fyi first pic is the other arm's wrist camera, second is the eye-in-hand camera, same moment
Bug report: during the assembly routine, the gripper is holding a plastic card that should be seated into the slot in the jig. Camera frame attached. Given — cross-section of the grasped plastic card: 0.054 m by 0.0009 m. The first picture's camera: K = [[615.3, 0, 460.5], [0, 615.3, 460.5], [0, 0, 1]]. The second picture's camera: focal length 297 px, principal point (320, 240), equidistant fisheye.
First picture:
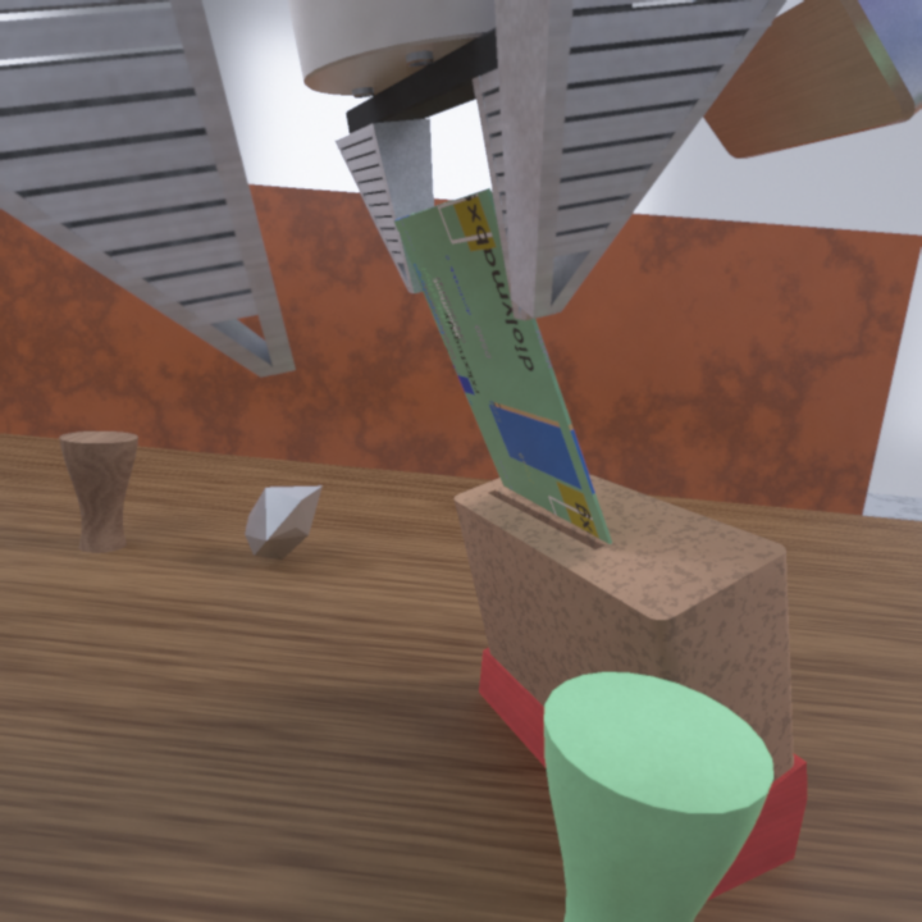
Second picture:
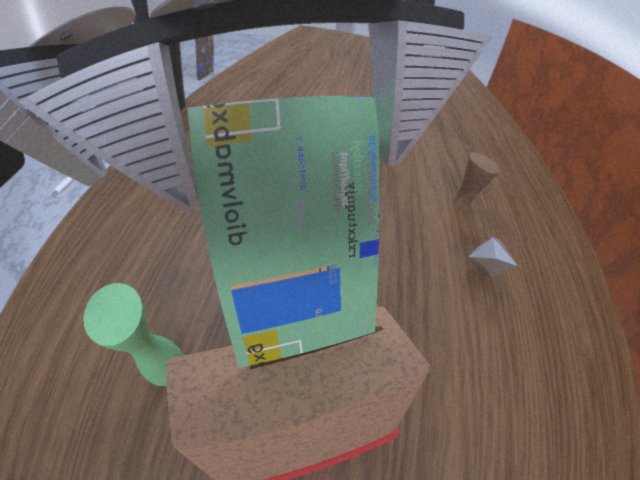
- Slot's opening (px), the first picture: (537, 515)
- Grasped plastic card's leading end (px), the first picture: (550, 511)
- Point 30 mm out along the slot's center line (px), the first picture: (519, 417)
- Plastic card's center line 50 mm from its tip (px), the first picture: (489, 350)
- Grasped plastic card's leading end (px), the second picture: (310, 350)
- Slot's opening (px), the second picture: (320, 347)
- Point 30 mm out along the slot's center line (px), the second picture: (322, 290)
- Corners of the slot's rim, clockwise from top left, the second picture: (249, 363), (380, 324), (383, 329), (250, 369)
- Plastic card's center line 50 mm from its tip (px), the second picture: (298, 222)
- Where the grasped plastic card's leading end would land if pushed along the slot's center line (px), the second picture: (310, 353)
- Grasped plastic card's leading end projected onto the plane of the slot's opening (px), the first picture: (552, 518)
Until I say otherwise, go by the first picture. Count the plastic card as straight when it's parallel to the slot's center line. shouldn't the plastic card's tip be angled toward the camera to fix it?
yes
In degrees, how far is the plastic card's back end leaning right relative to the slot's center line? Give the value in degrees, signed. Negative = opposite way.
-9
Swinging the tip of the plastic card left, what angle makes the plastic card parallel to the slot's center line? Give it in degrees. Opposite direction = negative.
9
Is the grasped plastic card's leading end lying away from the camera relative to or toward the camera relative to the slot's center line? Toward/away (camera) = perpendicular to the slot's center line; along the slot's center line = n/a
Toward
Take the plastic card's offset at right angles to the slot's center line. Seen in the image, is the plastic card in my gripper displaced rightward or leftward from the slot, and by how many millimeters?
Rightward, 3.8 mm
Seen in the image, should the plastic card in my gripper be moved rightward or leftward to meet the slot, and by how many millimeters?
Leftward, 3.8 mm
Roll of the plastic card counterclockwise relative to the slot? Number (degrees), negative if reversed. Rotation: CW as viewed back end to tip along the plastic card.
-2
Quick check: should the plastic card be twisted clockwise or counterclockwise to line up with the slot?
counterclockwise
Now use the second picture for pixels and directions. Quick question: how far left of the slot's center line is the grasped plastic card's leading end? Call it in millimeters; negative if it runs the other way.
3.9
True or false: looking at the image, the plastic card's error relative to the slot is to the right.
False
